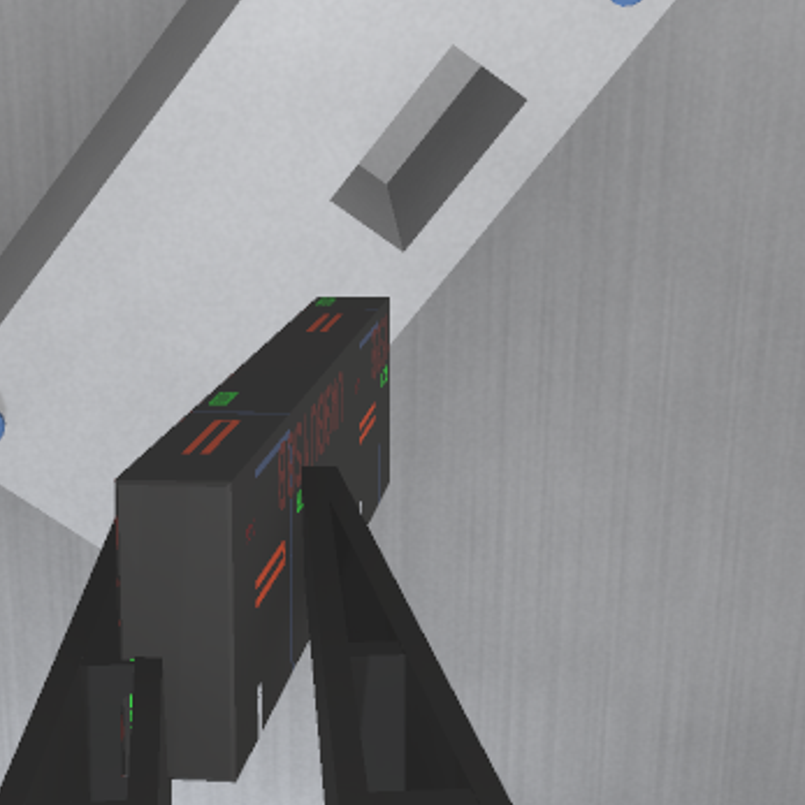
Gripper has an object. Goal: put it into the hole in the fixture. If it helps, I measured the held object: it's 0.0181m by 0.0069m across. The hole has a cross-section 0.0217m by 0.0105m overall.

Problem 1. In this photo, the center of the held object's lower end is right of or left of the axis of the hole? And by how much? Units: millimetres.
Left, 12.9 mm
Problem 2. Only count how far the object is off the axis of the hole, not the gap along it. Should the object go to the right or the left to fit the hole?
It should go to the right.
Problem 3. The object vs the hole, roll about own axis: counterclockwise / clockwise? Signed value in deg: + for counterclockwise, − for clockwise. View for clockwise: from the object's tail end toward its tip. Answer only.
+39
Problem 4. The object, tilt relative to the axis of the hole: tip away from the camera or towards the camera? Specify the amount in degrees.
Away, 16 degrees
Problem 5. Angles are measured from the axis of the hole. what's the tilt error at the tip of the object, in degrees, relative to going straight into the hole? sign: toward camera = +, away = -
-16°
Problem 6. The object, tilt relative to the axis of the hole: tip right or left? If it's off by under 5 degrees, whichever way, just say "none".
Right
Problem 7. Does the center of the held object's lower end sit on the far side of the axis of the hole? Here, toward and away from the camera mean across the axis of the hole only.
Yes
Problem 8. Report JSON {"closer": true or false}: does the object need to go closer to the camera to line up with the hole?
{"closer": true}
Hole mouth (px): (427, 150)
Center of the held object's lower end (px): (353, 390)
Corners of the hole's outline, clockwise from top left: (452, 44), (527, 99), (403, 252), (329, 200)
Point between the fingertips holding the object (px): (236, 523)
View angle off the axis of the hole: 18 degrees
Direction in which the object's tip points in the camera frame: [0.20, -0.20, 0.96]
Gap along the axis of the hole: 38.5 mm
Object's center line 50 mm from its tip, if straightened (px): (396, 651)
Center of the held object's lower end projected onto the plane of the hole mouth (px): (331, 253)
